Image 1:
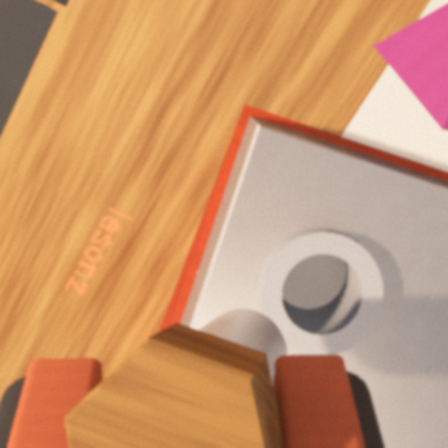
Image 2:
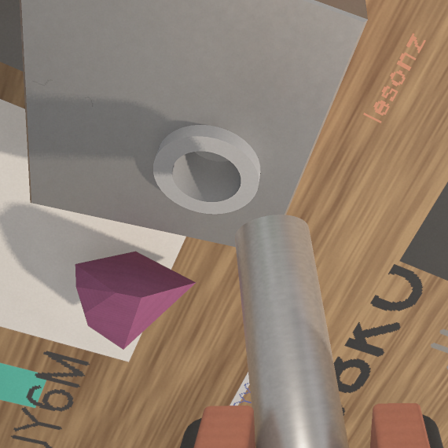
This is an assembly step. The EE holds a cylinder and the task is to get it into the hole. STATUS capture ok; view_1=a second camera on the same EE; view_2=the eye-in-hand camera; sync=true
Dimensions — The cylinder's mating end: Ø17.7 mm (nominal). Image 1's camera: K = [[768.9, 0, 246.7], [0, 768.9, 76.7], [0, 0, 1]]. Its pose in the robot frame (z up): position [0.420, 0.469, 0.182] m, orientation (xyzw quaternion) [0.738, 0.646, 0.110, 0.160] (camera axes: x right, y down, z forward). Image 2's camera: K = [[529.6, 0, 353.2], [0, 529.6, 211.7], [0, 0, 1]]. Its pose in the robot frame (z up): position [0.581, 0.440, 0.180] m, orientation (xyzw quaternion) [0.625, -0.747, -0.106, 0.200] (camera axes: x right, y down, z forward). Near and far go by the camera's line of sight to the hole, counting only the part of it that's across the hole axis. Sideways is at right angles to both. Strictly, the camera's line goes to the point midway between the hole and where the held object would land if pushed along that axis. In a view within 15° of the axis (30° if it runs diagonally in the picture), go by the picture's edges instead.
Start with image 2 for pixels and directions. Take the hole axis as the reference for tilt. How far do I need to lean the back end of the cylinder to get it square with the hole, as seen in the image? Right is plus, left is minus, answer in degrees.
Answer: -13°
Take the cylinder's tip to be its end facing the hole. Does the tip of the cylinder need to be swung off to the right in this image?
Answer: Yes.
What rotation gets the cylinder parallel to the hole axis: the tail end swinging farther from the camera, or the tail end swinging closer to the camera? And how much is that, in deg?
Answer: 11° closer
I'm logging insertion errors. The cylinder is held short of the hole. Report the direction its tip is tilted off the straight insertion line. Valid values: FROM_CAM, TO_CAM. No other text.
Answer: TO_CAM
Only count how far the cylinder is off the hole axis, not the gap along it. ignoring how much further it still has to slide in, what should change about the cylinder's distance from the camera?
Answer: make it farther
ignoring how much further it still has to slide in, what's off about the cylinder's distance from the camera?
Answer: it's too close
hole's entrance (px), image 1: [322, 294]
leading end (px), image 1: [242, 355]
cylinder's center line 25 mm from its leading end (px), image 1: [225, 378]
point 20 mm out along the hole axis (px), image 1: [339, 325]
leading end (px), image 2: [272, 234]
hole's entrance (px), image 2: [206, 177]
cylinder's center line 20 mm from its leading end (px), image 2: [283, 312]
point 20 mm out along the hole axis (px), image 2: [193, 231]
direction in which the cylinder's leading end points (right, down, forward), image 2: [-0.20, -0.84, 0.50]
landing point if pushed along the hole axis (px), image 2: [279, 167]
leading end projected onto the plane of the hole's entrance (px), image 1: [234, 313]
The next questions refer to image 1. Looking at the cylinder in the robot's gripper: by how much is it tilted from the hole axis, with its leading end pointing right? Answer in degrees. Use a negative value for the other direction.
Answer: 5
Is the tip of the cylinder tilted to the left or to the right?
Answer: The tip is tilted to the right.
